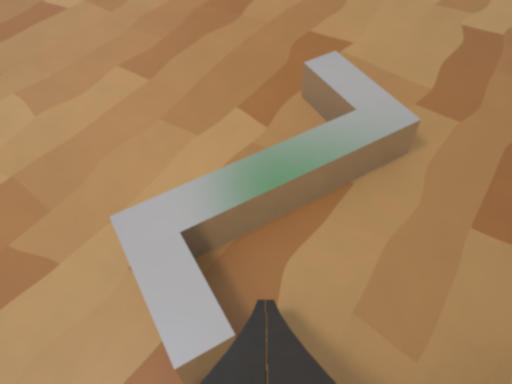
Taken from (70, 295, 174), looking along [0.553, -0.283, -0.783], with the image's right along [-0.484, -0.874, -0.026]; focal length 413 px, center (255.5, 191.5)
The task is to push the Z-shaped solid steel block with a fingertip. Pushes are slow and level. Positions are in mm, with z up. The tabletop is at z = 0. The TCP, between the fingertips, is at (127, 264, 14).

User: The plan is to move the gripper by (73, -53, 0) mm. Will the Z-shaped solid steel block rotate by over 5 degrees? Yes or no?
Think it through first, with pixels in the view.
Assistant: The push goes from (266, 312) to (283, 150).
In the view, it goes mostly up.
The center of mass is at (277, 180).
The push's line passes through the center of mass.
Pushing up, through the center of mass, slides it with almost no turn.
Answer: No

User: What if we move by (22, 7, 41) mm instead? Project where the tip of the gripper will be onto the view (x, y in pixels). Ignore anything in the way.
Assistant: (214, 221)

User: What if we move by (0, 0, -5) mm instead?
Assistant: (266, 317)

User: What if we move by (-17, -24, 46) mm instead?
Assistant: (359, 262)

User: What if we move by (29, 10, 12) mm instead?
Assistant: (209, 252)

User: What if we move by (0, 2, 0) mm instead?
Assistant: (262, 314)
